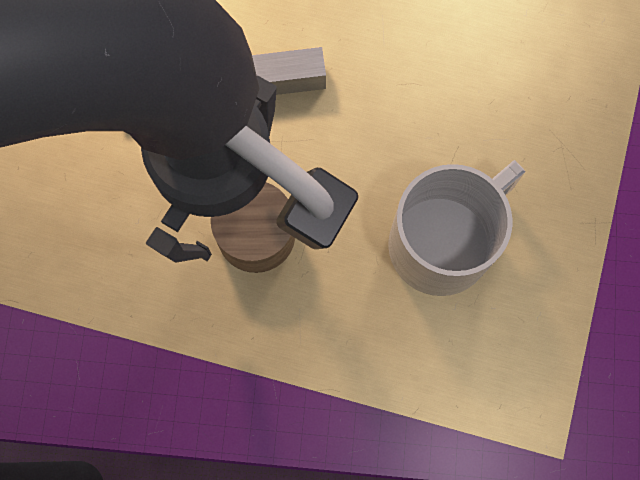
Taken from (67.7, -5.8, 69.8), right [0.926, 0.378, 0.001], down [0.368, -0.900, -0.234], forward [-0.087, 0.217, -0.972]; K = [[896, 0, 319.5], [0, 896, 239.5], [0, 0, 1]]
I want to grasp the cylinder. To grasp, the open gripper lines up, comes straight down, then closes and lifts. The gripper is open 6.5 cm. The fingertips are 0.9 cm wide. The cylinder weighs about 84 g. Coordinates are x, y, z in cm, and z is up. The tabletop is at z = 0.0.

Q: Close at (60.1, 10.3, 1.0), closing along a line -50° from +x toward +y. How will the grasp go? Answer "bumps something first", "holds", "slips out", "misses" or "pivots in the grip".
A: misses
